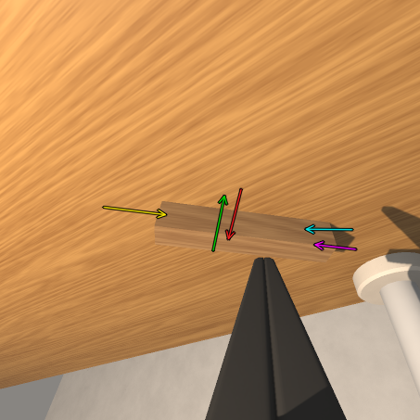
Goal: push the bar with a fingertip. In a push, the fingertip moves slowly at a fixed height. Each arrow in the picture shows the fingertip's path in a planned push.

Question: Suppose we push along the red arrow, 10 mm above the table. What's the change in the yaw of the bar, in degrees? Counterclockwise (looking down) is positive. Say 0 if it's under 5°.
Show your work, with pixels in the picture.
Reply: The push goes from [241, 189] to [228, 238].
In the picture, it goes mostly down.
The center of mass is at [246, 232].
The push's line passes left of the center of mass.
Pushing down, left of the center of mass, turns it counterclockwise.
Answer: 25
